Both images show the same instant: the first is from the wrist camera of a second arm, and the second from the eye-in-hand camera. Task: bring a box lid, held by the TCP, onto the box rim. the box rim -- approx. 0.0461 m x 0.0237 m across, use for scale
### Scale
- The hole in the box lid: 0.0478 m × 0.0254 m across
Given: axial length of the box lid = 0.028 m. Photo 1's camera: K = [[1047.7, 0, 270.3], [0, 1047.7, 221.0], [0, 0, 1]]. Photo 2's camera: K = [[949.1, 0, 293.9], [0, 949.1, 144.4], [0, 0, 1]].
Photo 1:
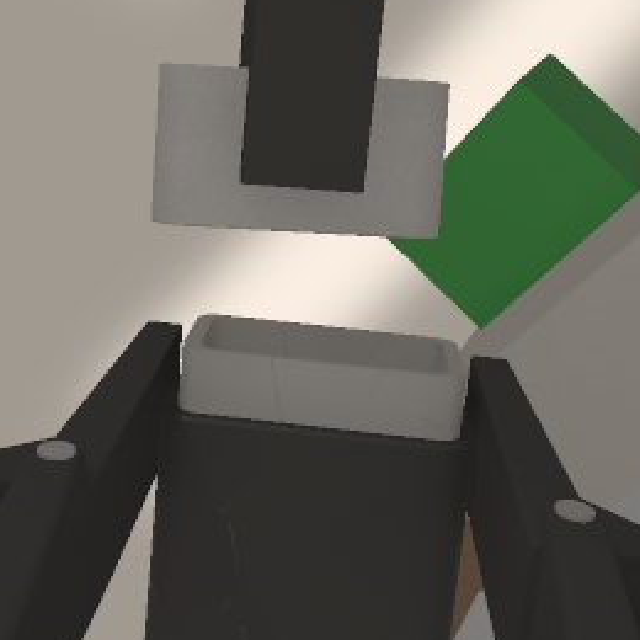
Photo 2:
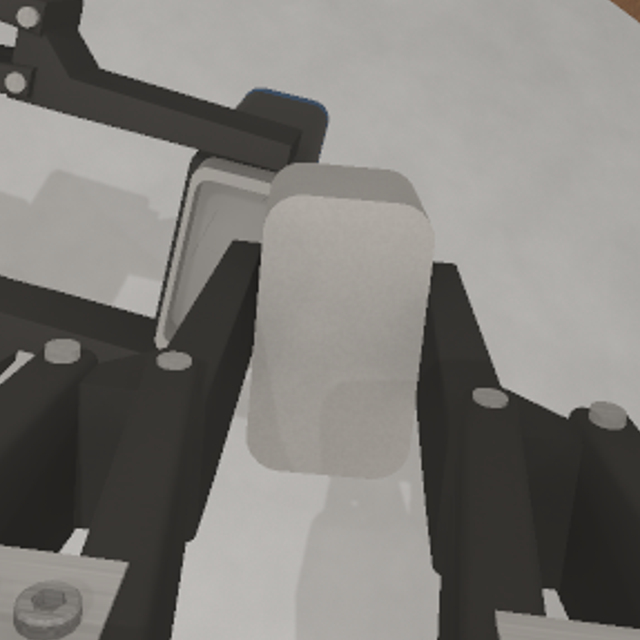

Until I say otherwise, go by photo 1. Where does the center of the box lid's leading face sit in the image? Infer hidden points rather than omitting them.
(291, 223)
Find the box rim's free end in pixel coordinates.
(325, 343)
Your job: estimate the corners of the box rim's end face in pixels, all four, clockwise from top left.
(200, 312), (455, 339), (469, 379), (179, 347)
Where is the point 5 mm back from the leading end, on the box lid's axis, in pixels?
(292, 197)
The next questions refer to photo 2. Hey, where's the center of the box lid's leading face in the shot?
(334, 288)
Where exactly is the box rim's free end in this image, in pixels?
(223, 272)
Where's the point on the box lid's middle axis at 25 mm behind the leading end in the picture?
(337, 334)
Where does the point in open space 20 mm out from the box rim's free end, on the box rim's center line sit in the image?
(208, 304)
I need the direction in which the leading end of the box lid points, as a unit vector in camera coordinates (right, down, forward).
[0.01, -0.19, 0.98]
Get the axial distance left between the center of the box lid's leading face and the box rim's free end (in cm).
1.59 cm
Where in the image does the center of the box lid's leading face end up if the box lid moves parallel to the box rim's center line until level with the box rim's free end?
(337, 264)
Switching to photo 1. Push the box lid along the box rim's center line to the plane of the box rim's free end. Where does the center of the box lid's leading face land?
(283, 304)
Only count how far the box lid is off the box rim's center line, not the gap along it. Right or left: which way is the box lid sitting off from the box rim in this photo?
left
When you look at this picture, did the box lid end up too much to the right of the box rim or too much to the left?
left
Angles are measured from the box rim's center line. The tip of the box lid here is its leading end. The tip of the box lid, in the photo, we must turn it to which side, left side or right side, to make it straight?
left
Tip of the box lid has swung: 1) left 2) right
2
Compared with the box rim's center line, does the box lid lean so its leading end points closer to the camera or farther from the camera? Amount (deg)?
Closer, 4°
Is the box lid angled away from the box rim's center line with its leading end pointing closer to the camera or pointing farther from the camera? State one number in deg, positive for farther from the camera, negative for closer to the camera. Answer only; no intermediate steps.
-4
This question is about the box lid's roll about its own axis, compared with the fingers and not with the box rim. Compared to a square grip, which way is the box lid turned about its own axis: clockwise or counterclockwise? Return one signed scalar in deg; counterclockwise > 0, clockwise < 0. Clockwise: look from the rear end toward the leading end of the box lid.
0
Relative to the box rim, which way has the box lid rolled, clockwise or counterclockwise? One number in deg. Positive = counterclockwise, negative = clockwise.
+9
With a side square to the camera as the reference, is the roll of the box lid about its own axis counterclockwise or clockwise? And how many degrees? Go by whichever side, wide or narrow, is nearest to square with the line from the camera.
Counterclockwise, 6°
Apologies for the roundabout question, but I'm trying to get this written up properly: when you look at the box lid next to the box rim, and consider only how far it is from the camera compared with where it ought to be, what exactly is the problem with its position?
It's too far from the camera
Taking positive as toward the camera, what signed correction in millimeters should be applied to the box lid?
+24.7 mm
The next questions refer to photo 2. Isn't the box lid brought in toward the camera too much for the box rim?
Yes
